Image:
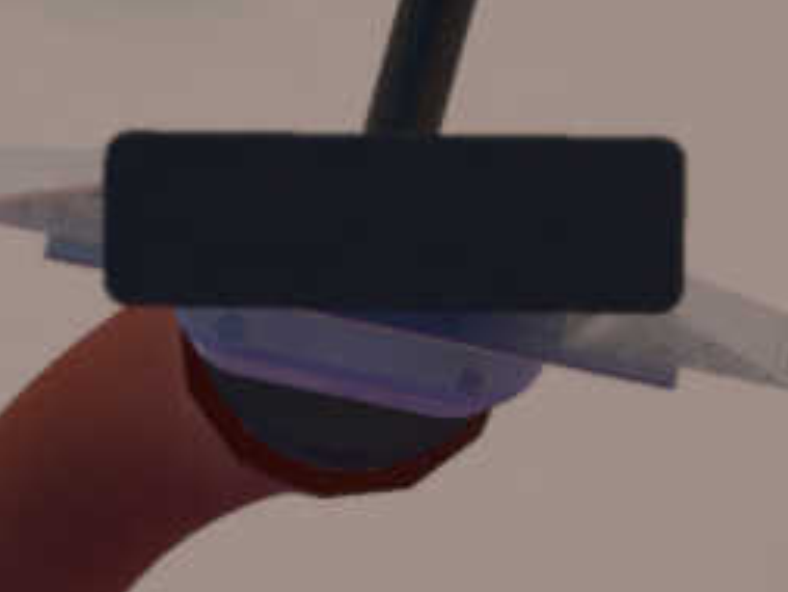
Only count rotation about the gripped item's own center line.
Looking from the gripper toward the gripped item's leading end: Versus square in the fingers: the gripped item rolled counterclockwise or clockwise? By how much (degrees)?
Clockwise, 11°
